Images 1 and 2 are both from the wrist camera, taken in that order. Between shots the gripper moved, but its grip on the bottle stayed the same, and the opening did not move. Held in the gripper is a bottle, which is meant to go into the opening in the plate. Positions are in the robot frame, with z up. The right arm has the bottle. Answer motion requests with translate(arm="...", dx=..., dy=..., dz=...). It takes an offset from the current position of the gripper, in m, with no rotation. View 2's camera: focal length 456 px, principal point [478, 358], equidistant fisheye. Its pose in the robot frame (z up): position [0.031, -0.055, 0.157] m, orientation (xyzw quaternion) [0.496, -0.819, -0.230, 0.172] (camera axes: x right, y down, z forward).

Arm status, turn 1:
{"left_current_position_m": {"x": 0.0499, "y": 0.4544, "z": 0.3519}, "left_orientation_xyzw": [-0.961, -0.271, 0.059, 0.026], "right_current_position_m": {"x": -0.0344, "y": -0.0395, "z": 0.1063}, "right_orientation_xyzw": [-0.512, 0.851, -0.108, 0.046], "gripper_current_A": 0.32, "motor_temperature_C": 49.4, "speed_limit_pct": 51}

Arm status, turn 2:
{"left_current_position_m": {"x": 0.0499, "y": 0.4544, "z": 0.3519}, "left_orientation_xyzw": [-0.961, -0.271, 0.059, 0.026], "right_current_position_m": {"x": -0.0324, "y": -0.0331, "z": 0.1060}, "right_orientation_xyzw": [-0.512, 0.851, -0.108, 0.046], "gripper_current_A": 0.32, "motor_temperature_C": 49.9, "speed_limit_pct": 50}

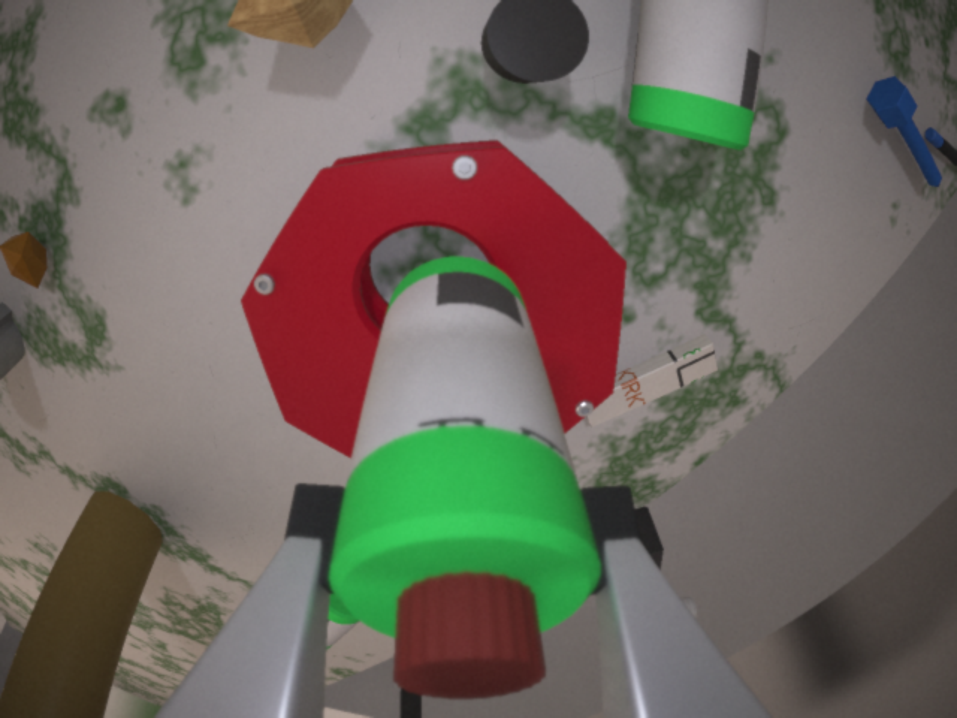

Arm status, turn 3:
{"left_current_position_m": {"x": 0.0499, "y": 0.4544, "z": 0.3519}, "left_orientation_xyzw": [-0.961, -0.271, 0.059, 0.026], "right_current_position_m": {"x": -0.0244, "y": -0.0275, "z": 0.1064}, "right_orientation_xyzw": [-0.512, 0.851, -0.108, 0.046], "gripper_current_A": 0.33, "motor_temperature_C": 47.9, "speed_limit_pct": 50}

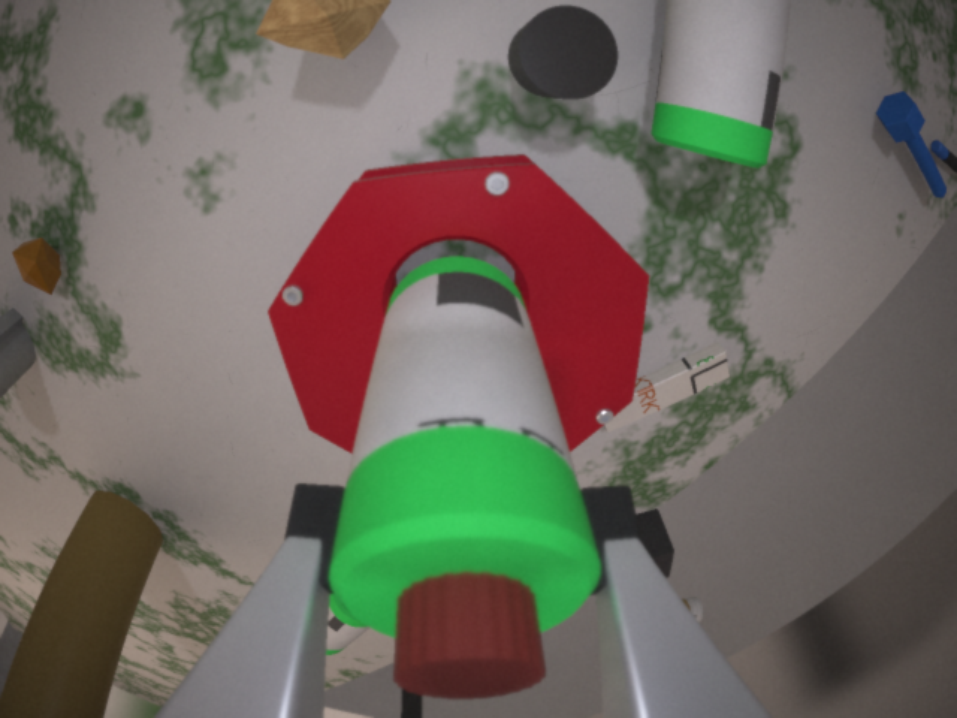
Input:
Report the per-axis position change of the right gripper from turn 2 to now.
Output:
{"x": 0.0080, "y": 0.0056, "z": 0.0004}

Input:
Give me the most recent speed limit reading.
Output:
50%

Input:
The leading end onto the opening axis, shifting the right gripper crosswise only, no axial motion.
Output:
translate(arm="right", dx=0.0004, dy=-0.0002, dz=0.0000)
